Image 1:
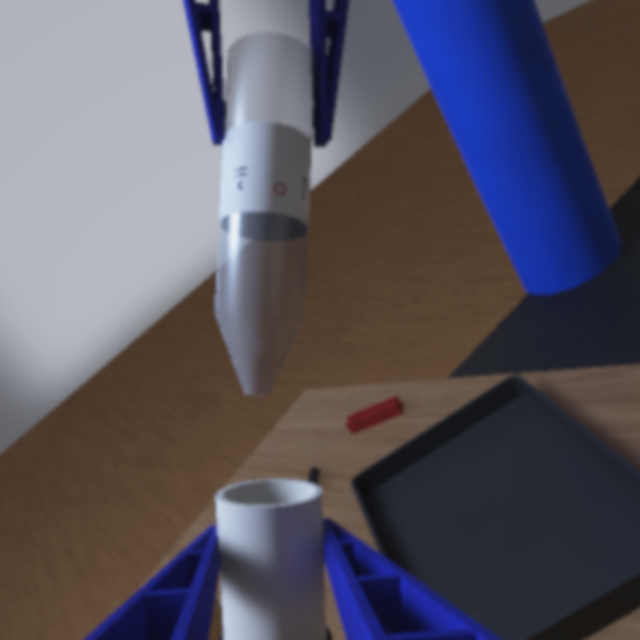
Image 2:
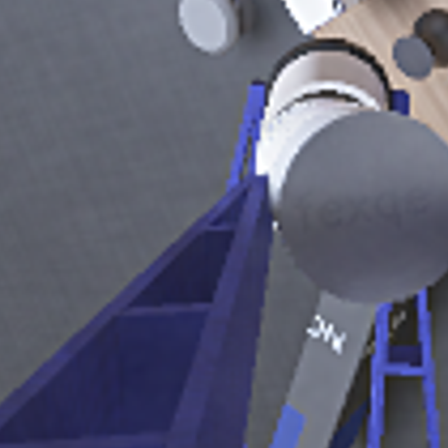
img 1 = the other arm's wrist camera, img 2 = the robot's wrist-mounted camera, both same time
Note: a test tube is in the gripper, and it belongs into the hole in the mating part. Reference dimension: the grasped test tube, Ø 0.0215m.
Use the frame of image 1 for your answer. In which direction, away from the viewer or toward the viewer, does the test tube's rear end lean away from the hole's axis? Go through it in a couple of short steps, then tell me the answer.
If it were straight, the test tube would be seen about 84° from end-on
It's seen about 94° from end-on
Its rear end leans 94 - 84 = 10° away from the viewer, so its leading end points toward the viewer
Final answer: away
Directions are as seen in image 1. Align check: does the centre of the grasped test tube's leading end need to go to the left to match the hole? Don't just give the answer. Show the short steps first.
Leading end at (256,395), hole at (269,492)
Gap along the axis ≈ 23.3 mm
Pushed straight in, it lands at (260,488)
Its miss has a component of 8.5 px to the left
Scale that way ≈ 4.07 px/mm
Offset = 8.5 / 4.07 = 2.1 mm
Final answer: no
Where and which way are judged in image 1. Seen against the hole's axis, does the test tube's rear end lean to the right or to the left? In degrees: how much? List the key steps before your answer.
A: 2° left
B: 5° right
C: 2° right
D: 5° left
Leading end at (256,395)
50 mm back along its center line: (265,190)
If it were straight, that would be at (246,178)
The difference has a component of 19.3 px to the right
At about 4.24 px/mm, that's 19.3 / 4.24 = 4.6 mm
Its rear end leans asin(4.6 / 50) = 5° that way, so its leading end points to the left
Final answer: B
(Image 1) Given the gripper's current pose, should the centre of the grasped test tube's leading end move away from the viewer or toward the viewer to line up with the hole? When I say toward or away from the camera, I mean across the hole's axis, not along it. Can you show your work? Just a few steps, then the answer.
Image 1: leading end at (256,395), hole at (269,492)
Image 2: leading end at (314,158), hole at (326,148)
Let g be the gap along the axis, d the offset away from image 1's camera, and s the offset to the right in image 1
s ≈ -2.1 mm
In image 1 it looks 23.4 mm out along the axis: 0.97 g + 0.26 d = 23.4
In image 2 it looks 1.8 mm out along the axis: 0.23 g - 0.97 d + 0.02 s = 1.8
Solving: g = 23.2 mm, d = 3.6 mm
Final answer: toward
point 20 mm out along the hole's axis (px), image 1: (265,410)
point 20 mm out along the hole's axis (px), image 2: (325,175)
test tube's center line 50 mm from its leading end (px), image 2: (344,182)
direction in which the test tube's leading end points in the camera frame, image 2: [-0.17, 0.05, 0.98]
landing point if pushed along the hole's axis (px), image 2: (316,129)
